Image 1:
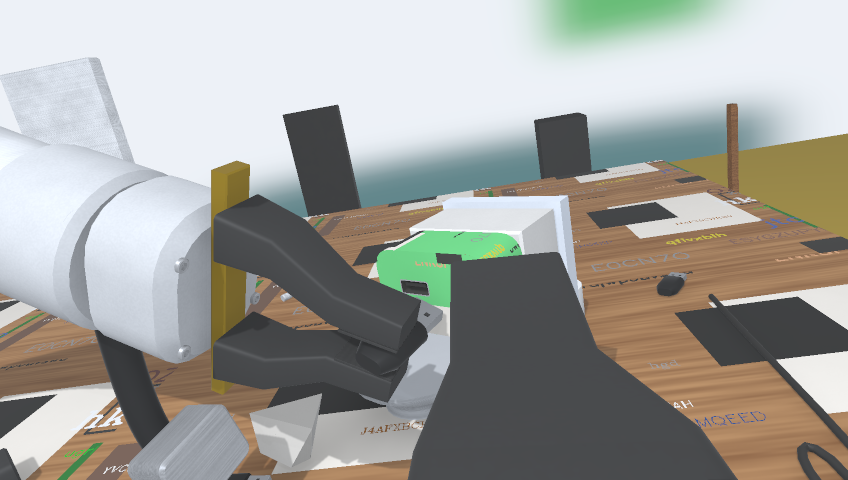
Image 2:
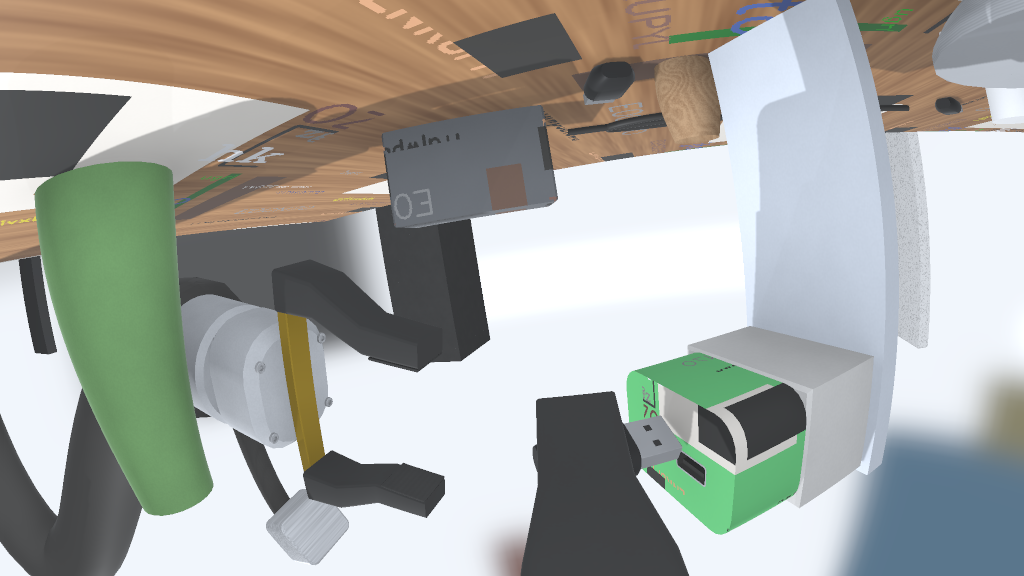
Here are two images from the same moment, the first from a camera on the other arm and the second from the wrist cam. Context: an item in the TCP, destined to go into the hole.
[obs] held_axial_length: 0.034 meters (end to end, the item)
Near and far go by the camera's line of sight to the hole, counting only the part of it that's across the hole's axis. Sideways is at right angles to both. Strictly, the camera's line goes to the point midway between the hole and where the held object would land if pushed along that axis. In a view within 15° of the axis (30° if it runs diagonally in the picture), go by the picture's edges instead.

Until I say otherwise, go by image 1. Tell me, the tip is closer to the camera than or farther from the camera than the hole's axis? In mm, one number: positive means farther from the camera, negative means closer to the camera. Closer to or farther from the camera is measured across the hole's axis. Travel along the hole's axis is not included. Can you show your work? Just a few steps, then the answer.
Image 1: tip at [429, 307], hole at [414, 287]
Image 2: tip at [669, 436], hole at [690, 466]
Let g be the gap along the axis, d the offset away from image 1's camera, and s the offset downward in image 1
s ≈ 9.1 mm
In image 1 it looks -0.4 mm out along the axis: 0.72 g + 0.69 d - 0.02 s = -0.4
In image 2 it looks 2.3 mm out along the axis: 0.88 g - 0.47 d - 0.05 s = 2.3
Solving: g = 1.9 mm, d = -2.3 mm
Answer: -2.3

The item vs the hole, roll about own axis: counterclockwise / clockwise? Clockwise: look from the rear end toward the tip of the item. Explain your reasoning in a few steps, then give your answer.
Across its tip, its midline runs from [415, 300] to [442, 315]
Matched to the hole, that would run from [416, 306] to [442, 309]
So it's rolled about 22° clockwise
Answer: Clockwise

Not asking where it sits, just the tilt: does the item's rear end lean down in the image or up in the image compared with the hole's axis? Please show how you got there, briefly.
Tip at [429, 307]
30 mm back along its center line: [376, 355]
If it were straight, that would be at [374, 348]
The difference has a component of 7.4 px down in the image
At about 3.13 px/mm, that's 7.4 / 3.13 = 2.4 mm
Its rear end leans asin(2.4 / 30) = 5° that way, so its tip points up in the image
Answer: Down
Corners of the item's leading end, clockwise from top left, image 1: [416, 296], [443, 310], [442, 319], [415, 305]
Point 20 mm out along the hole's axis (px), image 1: [379, 311]
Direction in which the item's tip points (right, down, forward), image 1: [0.55, -0.41, 0.73]
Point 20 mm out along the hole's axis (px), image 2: [618, 493]
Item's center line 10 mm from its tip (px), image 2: [635, 445]
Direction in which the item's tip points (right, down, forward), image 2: [0.97, -0.09, 0.21]
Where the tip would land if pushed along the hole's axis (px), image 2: [675, 434]
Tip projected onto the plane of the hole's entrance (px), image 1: [432, 305]
